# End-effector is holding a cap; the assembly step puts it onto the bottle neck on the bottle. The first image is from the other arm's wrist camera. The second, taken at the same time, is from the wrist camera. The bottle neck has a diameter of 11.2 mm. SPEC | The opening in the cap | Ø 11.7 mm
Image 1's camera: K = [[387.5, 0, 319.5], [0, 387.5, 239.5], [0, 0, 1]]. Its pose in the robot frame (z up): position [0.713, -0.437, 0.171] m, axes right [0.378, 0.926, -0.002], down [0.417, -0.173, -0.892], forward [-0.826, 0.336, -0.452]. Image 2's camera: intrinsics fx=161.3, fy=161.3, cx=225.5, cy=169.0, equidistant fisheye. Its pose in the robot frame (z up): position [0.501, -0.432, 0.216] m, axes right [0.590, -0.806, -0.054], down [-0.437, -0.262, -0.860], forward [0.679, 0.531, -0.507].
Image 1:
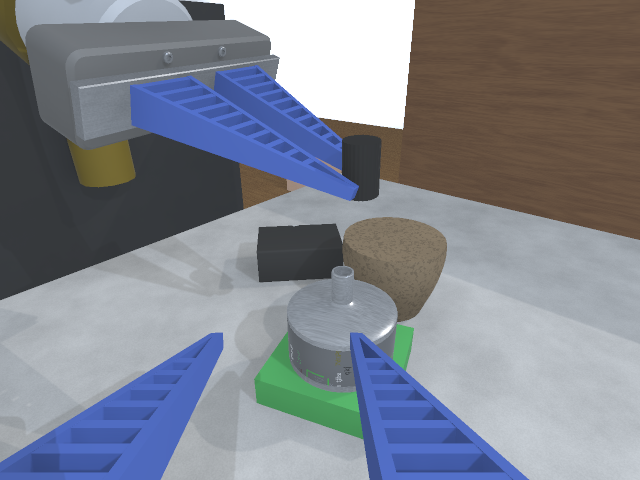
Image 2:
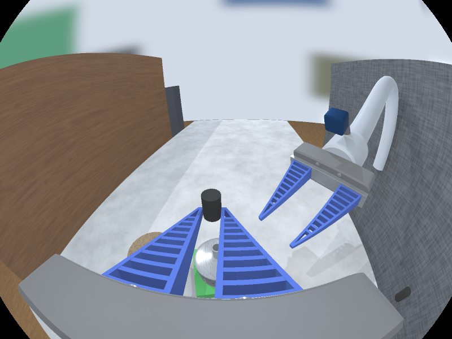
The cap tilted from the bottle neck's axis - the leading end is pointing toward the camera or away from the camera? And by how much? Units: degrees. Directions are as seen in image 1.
Away, 3 degrees
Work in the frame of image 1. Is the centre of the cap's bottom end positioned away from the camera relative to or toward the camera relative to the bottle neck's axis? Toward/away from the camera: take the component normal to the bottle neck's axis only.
Toward
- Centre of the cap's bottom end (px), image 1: [360, 193]
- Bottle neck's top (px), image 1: [342, 271]
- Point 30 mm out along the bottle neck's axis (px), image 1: [344, 215]
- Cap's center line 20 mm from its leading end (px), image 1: [361, 149]
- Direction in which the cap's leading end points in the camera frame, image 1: [0.03, 0.87, 0.49]
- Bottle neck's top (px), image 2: [216, 247]
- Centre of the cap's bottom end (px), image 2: [212, 215]
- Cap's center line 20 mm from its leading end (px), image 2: [211, 198]
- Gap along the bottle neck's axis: 42 mm
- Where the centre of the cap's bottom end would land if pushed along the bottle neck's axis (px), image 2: [216, 241]
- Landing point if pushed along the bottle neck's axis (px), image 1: [356, 275]
